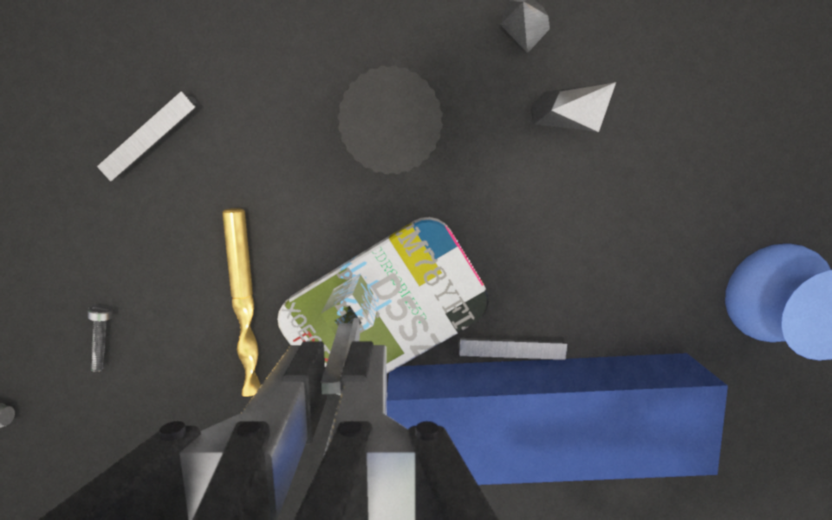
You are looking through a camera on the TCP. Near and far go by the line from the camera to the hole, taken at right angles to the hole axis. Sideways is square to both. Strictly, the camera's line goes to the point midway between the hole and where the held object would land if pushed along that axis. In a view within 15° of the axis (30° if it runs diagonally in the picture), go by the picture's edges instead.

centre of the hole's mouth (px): (346, 319)
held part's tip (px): (349, 327)
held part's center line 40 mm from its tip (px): (337, 375)
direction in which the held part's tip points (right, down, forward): [-0.05, -0.22, 0.98]
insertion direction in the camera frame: [0.00, -0.24, 0.97]
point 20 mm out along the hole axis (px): (338, 341)

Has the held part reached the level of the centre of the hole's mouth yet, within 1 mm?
yes
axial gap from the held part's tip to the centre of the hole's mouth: 0.4 mm
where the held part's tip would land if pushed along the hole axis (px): (349, 327)

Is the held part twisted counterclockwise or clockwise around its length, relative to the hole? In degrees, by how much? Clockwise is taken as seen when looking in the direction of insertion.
clockwise, 32 deg

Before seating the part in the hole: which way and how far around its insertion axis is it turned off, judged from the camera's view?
clockwise 32°

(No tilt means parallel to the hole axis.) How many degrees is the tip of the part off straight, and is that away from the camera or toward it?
2°, away from the camera

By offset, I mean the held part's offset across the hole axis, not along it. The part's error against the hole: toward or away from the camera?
Away

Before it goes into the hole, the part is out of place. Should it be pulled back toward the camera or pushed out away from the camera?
Pulled back
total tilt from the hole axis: 3 deg
